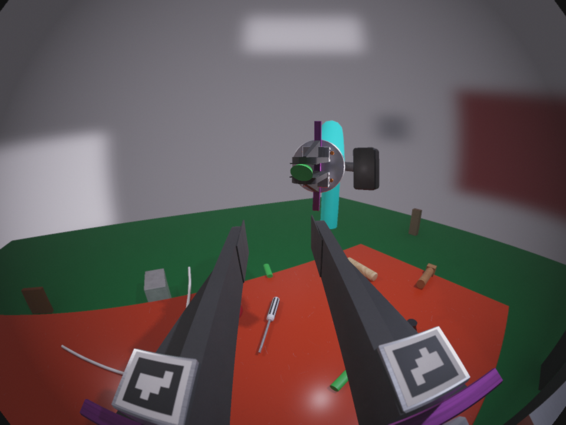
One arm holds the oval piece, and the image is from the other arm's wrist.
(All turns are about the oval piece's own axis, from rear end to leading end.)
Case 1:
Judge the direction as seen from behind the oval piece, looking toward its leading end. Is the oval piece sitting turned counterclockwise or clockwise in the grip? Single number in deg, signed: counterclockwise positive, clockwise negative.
+15
